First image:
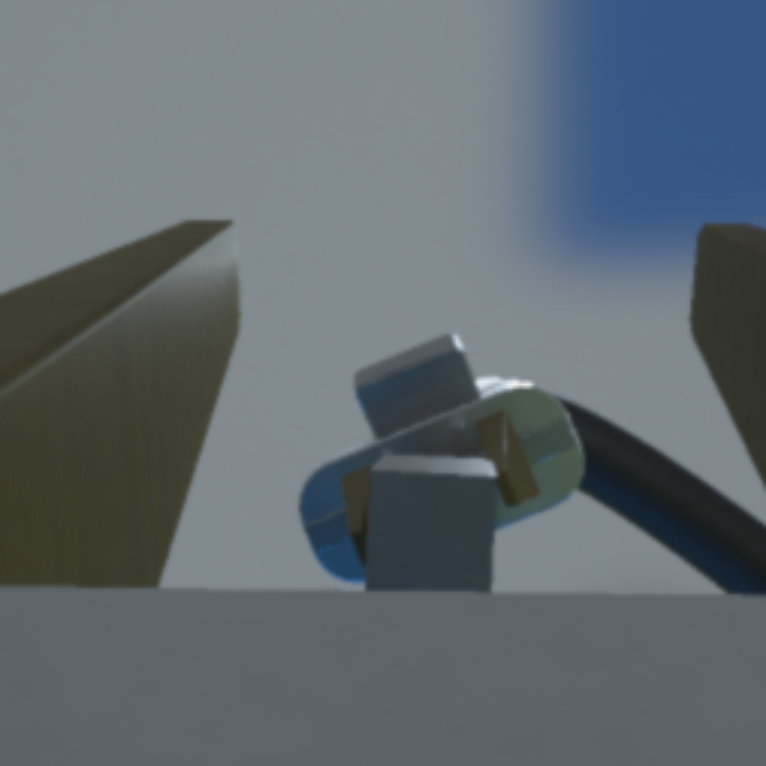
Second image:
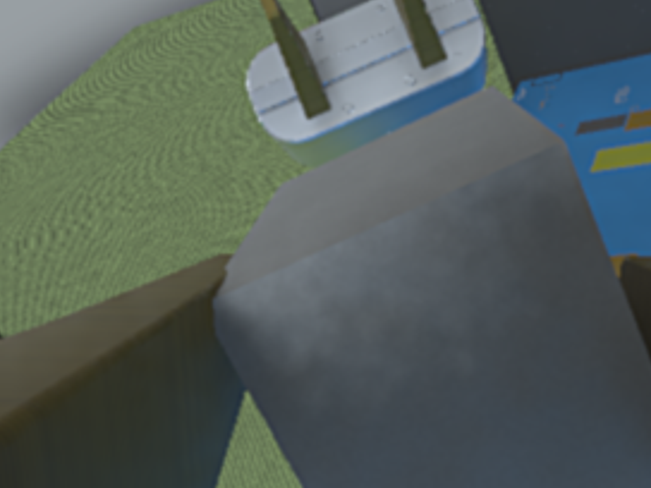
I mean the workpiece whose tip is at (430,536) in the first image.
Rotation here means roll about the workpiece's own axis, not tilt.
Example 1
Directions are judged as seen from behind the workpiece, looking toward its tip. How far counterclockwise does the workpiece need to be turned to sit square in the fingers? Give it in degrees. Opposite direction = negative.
-25

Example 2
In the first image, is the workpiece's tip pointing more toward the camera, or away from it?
toward

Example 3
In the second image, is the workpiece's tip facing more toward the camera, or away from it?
away

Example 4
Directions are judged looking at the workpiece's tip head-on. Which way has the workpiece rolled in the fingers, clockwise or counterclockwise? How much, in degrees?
25 deg clockwise
